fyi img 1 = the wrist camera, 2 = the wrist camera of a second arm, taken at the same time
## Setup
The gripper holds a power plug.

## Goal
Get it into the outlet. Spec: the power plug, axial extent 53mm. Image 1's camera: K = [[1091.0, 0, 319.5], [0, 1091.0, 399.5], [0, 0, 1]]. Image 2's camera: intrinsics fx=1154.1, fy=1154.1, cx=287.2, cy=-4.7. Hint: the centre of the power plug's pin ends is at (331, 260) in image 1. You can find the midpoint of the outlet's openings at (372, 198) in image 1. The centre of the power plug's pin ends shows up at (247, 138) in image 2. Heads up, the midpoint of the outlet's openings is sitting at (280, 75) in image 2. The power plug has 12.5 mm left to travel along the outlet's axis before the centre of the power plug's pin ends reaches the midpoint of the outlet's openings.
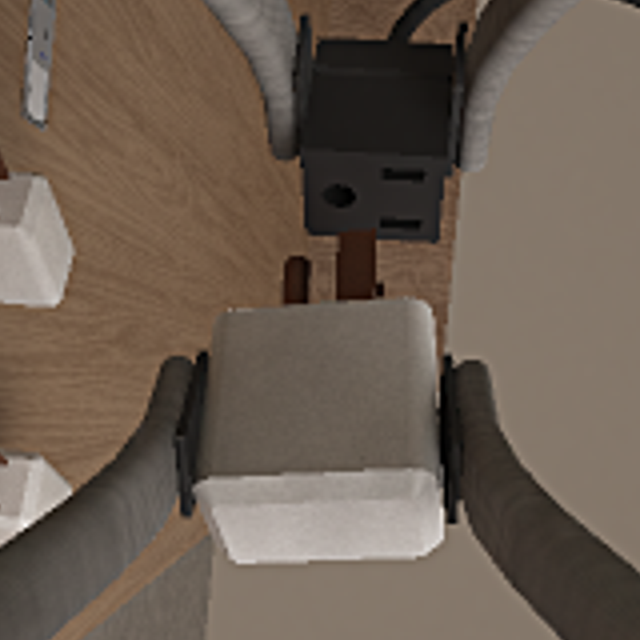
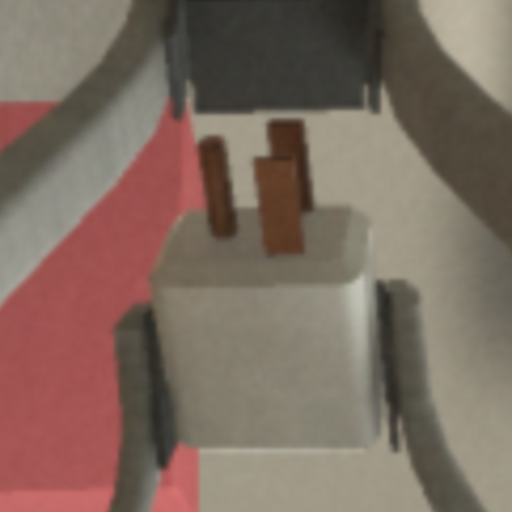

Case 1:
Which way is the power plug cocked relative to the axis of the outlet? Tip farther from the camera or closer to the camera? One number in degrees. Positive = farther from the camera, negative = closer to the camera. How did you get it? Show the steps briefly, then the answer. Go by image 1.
Tip at (331, 260)
50 mm back along its center line: (321, 512)
If it were straight, that would be at (296, 526)
The difference has a component of 14.3 px closer to the camera
At about 2.85 px/mm, that's 14.3 / 2.85 = 5.0 mm
Its rear end leans asin(5.0 / 50) = 6° that way, so its tip points farther from the camera
Final answer: 6
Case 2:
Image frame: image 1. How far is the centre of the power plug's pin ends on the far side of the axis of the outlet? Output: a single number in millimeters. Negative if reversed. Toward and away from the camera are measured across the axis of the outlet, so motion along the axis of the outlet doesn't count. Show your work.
Image 1: tip at (331, 260), outlet at (372, 198)
Image 2: tip at (247, 138), outlet at (280, 75)
Let g be the gap along the axis, d the offset away from image 1's camera, and s the offset to the right in image 1
s ≈ -5.7 mm
In image 1 it looks 11.2 mm out along the axis: 0.75 g + 0.66 d + 0.01 s = 11.2
In image 2 it looks 9.7 mm out along the axis: 0.88 g - 0.48 d - 0.02 s = 9.7
Solving: g = 12.5 mm, d = 2.9 mm
Final answer: 2.9
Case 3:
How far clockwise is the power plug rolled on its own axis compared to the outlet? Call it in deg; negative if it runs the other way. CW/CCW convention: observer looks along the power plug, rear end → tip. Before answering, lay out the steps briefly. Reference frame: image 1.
Across its tip, its midline runs from (284, 264) to (379, 257)
Matched to the outlet, that would run from (284, 260) to (379, 261)
So it's rolled about 7° counterclockwise
Final answer: -7
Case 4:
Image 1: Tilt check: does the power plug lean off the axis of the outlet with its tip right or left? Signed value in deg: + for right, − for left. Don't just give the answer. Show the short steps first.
Tip at (331, 260)
50 mm back along its center line: (321, 512)
If it were straight, that would be at (296, 526)
The difference has a component of 23.0 px right
At about 6.84 px/mm, that's 23.0 / 6.84 = 3.4 mm
Its rear end leans asin(3.4 / 50) = 4° that way, so its tip points left
Final answer: -4
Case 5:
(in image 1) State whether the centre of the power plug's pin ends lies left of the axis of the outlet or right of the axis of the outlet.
left
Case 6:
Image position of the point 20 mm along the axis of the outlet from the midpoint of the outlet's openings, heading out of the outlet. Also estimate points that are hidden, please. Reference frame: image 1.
(362, 289)
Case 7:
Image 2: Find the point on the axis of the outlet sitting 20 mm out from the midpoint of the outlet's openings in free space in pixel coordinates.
(286, 186)
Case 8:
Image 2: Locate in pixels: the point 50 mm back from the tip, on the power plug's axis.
(283, 401)
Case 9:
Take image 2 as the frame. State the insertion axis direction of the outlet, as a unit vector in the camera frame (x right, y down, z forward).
[-0.04, -0.91, -0.41]
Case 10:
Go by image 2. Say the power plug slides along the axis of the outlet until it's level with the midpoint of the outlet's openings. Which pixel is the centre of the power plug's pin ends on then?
(242, 68)
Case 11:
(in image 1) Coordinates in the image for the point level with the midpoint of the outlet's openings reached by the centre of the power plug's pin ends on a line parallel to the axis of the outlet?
(339, 205)
